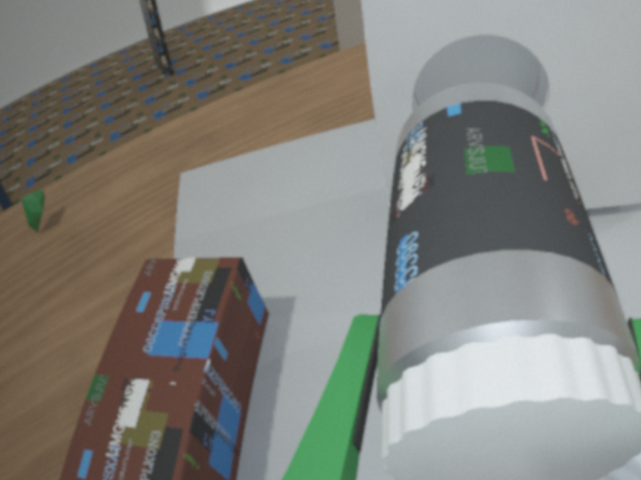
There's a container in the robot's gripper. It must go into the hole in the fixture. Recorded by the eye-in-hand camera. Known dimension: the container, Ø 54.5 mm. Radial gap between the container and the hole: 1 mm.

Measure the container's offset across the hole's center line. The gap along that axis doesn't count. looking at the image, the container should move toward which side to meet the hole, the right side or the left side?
the right side

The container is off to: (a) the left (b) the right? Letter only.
a

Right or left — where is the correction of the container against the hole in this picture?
Right

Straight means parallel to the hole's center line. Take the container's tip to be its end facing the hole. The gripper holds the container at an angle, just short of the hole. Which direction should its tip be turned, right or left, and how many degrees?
Left, 3 degrees

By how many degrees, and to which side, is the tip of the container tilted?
3° to the right

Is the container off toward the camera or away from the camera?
toward the camera

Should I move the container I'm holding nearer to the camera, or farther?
I should move it farther.
